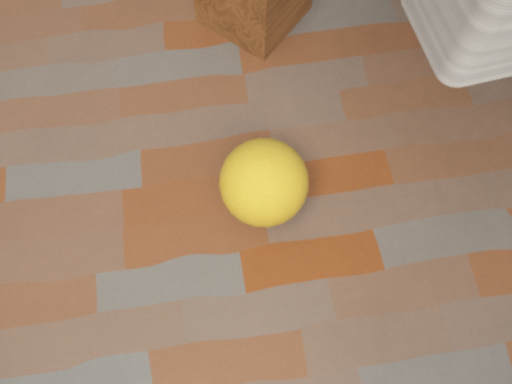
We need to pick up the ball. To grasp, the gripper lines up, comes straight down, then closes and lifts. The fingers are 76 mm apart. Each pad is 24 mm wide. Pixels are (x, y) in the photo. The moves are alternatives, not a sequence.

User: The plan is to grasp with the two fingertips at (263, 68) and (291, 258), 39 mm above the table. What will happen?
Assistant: The fingers miss it, and close on air.

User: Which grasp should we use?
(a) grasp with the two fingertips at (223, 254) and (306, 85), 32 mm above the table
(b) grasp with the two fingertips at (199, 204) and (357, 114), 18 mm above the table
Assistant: (b)

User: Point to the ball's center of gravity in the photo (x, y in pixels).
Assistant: (263, 182)

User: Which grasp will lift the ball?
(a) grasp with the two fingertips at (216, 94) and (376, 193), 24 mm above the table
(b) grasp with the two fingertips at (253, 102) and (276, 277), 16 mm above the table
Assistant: (b)

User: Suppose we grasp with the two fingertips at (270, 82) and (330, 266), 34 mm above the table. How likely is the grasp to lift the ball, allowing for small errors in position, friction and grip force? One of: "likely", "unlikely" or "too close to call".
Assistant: unlikely

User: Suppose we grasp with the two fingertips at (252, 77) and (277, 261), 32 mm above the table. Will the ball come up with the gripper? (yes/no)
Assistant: no
